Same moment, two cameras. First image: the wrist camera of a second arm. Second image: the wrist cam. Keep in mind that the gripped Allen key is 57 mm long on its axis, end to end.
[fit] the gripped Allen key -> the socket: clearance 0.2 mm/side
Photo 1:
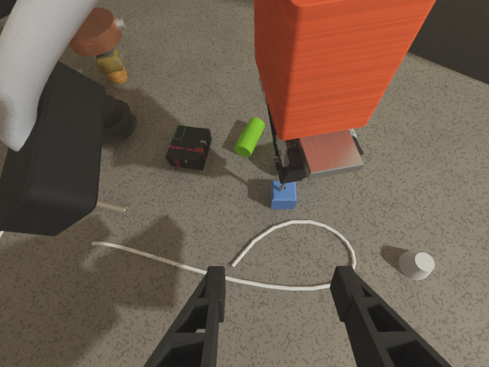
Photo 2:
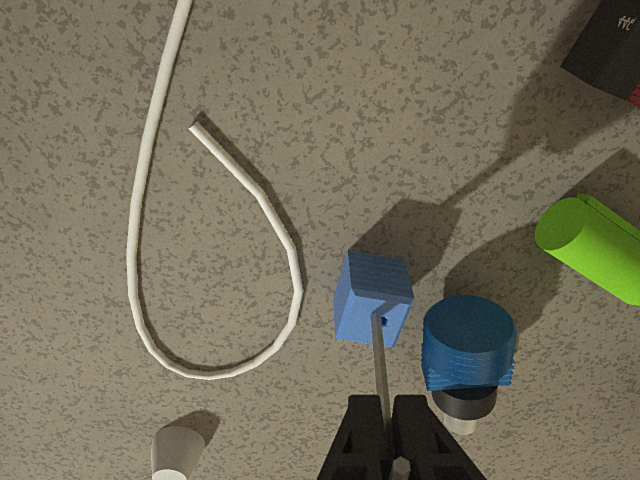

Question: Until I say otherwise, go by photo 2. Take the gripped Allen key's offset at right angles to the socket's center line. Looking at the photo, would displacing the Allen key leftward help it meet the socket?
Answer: No

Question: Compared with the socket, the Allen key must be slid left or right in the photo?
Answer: Right

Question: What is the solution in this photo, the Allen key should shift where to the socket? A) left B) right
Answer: B

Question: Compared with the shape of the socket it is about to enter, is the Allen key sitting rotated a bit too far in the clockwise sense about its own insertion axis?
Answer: No

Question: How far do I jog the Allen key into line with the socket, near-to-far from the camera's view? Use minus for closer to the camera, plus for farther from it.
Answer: +3.4 mm

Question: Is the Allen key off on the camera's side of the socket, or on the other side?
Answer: the camera's side

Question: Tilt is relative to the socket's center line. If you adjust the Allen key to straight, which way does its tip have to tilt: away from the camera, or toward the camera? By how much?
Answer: Away from the camera, 9 degrees

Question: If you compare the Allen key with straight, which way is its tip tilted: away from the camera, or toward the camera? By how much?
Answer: Toward the camera, 9 degrees

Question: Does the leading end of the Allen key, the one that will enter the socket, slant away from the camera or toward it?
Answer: toward

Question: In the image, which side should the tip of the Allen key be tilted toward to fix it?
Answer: Left
